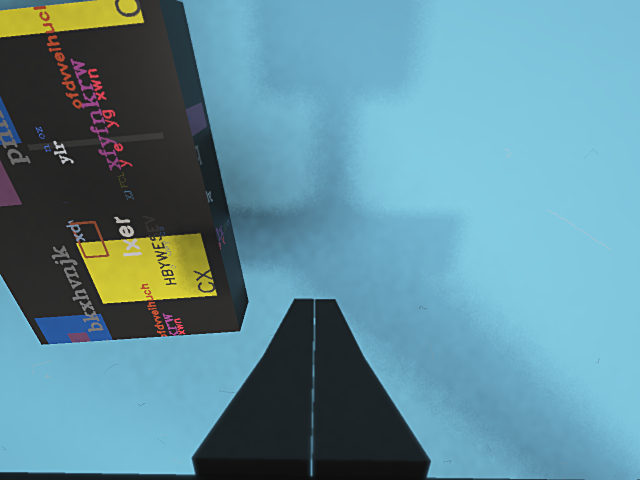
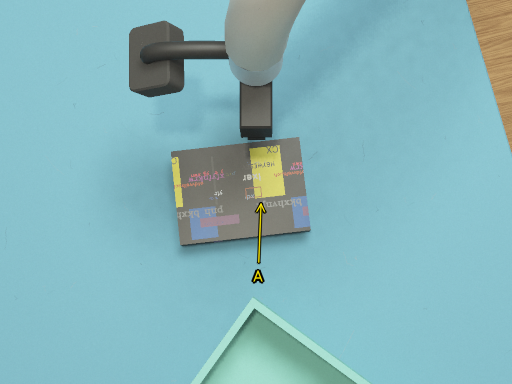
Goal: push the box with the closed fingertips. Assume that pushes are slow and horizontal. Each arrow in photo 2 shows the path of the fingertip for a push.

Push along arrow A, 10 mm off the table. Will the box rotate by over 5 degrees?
Yes

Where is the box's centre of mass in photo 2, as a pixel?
[240, 191]
